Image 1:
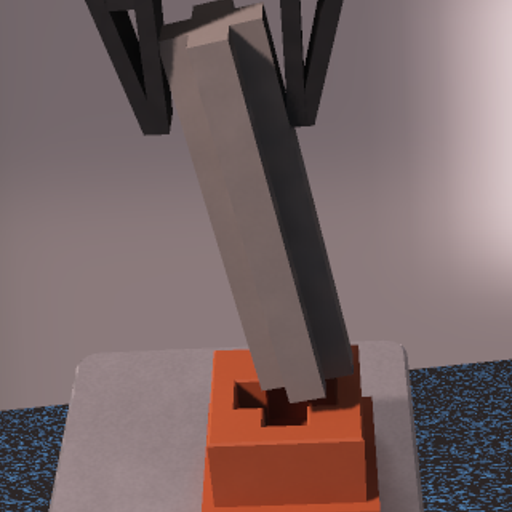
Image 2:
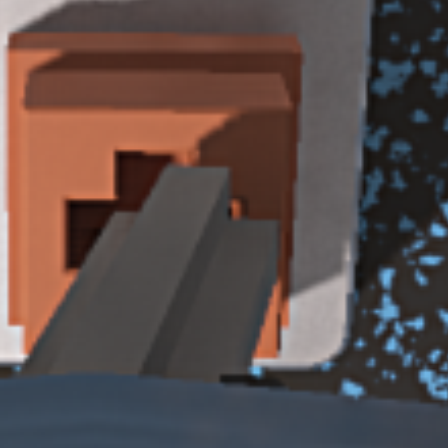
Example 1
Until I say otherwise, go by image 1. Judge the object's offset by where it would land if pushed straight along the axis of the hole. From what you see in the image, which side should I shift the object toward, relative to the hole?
The left
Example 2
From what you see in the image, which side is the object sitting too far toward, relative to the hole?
The right
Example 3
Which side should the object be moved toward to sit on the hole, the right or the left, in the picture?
left
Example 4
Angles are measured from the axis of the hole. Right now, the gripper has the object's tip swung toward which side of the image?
Right
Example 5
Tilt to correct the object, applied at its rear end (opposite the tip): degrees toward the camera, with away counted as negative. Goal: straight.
3°
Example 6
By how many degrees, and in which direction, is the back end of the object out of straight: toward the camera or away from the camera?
3°, away from the camera
